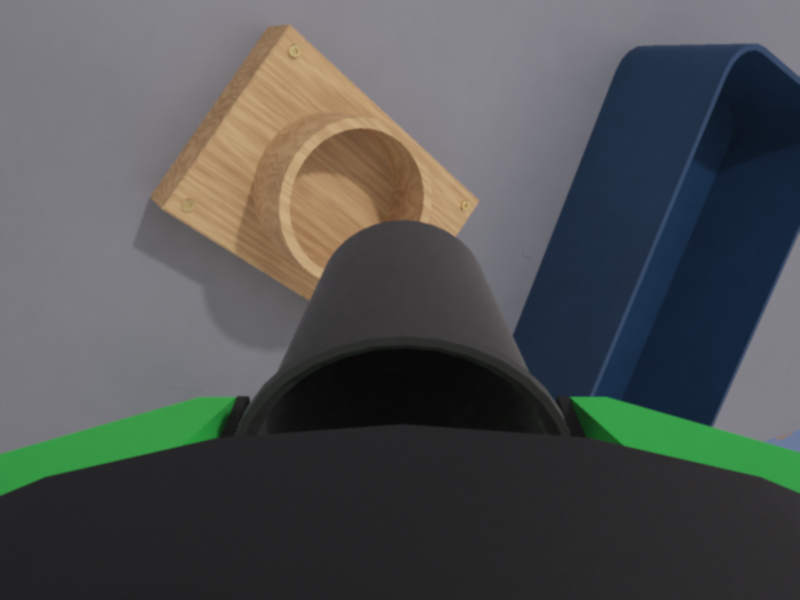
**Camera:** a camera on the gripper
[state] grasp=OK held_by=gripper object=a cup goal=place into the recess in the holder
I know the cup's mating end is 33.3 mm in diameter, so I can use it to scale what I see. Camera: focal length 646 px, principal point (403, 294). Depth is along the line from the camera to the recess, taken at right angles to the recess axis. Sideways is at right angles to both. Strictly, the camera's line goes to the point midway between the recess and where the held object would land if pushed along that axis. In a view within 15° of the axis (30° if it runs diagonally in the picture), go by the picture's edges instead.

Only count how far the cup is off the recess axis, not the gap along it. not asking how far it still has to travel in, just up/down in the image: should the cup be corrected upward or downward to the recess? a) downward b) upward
b
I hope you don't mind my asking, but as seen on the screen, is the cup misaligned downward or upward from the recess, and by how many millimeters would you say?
Downward, 16 mm
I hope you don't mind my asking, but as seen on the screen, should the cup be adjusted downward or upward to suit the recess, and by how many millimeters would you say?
Upward, 16 mm
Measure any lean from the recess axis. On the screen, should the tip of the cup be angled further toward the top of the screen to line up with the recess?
No
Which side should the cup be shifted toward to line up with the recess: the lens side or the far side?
the far side
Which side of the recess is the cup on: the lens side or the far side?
the lens side
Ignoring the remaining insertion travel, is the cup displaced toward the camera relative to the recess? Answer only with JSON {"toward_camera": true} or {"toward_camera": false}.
{"toward_camera": true}
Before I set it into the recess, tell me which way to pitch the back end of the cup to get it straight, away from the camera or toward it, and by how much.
Away from the camera by 24°
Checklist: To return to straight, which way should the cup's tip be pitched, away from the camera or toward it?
The tip should be pitched 24° toward the camera.
